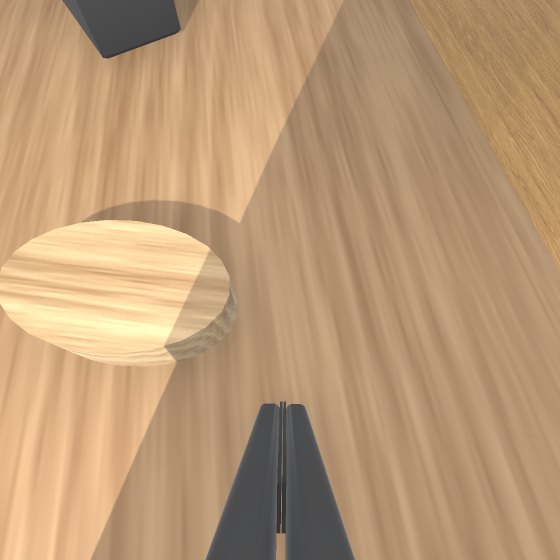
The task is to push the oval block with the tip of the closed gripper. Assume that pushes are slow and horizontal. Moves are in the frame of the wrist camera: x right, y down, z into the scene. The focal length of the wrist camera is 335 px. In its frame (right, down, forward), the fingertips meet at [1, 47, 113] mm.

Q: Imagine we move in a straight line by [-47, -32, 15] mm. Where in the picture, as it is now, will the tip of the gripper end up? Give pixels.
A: [160, 321]

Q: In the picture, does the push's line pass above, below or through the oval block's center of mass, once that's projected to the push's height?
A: Through it

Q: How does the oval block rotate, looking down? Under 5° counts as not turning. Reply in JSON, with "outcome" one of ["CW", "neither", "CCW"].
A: {"outcome": "neither"}

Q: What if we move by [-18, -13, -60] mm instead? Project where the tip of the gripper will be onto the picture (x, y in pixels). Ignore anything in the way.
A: [171, 502]
